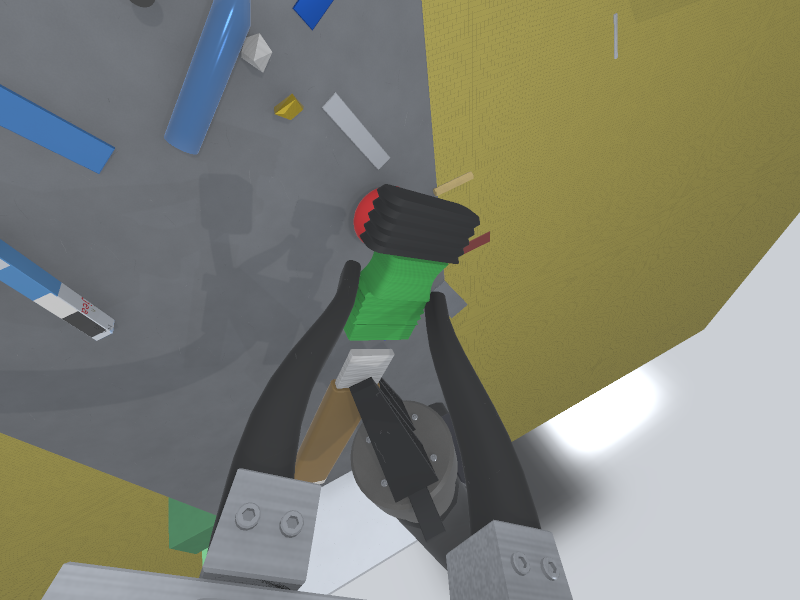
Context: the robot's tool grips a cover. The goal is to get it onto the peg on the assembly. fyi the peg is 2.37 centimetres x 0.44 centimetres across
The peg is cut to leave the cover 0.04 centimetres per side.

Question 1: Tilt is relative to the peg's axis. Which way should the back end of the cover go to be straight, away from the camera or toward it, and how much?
Toward the camera, 3 degrees.
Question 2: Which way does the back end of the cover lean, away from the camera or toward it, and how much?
Away from the camera, 3 degrees.
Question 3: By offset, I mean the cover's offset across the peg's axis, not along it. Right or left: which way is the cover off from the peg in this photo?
It's off to the left.
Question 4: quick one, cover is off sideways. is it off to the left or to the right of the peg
to the left
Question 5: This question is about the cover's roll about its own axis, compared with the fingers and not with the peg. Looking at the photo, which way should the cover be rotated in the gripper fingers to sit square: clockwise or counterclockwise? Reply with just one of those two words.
clockwise
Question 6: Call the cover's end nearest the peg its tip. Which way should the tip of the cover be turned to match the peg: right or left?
Left
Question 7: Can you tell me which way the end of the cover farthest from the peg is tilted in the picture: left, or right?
Left
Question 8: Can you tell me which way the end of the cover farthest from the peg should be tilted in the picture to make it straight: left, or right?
Right
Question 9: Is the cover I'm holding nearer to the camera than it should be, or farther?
It's farther than it should be.
